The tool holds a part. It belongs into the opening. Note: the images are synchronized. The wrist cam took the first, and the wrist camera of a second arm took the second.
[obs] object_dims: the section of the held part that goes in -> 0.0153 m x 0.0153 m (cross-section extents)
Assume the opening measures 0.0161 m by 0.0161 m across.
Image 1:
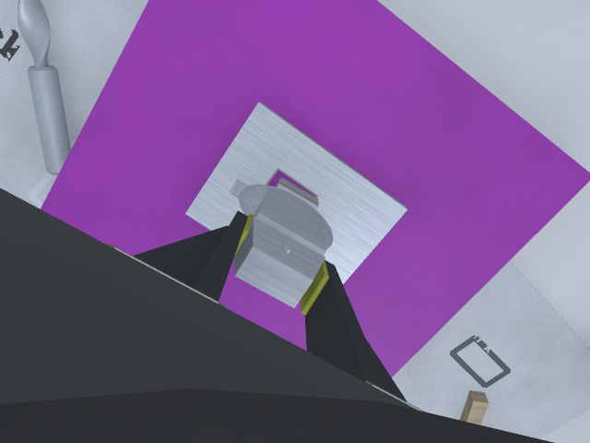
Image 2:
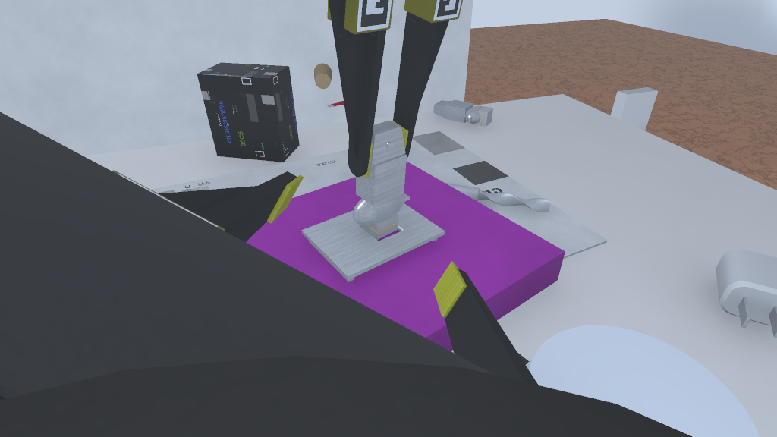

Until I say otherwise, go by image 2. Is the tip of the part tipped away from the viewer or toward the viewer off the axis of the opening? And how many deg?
away, 2°
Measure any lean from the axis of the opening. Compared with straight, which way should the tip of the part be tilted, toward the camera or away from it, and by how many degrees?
Toward the camera, 2°
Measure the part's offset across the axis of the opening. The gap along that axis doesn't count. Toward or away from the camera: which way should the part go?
Away from the camera
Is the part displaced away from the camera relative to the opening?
No
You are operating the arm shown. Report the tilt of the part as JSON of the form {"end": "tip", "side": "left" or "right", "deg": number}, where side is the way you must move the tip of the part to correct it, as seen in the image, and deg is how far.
{"end": "tip", "side": "right", "deg": 3}
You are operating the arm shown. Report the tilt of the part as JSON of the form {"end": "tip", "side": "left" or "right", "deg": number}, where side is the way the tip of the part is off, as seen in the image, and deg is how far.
{"end": "tip", "side": "left", "deg": 3}
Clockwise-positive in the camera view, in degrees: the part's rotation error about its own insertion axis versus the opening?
-5°
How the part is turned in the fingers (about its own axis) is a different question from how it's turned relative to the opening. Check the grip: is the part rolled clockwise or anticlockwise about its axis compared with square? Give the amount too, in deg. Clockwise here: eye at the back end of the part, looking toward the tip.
0°
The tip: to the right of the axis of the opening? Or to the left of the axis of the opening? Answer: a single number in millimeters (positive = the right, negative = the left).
-1.9
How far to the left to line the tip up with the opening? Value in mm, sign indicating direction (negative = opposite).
-1.9
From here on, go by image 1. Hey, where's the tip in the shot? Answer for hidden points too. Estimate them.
(289, 205)
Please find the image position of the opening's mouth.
(284, 201)
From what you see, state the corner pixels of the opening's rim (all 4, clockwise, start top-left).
(278, 170), (315, 196), (289, 230), (253, 205)
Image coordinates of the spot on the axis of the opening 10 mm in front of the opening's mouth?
(281, 210)
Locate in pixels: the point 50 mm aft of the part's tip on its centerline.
(277, 260)
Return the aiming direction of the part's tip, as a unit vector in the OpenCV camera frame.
[0.03, -0.33, 0.94]
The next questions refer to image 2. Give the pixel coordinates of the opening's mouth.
(382, 228)
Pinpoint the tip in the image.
(378, 228)
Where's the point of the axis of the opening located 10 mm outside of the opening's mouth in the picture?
(381, 213)
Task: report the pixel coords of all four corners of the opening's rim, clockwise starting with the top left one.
(362, 226), (385, 217), (402, 229), (378, 239)
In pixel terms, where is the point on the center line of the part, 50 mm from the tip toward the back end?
(381, 148)
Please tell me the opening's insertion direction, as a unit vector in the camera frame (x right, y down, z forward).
[0.00, 0.84, 0.55]
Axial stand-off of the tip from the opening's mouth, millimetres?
0.7 mm
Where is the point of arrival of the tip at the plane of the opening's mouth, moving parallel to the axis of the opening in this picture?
(378, 229)
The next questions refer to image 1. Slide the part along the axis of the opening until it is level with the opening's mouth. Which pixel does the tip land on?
(289, 204)
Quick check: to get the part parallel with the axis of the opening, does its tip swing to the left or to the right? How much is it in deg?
0°
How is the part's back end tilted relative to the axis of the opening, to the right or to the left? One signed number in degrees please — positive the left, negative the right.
0
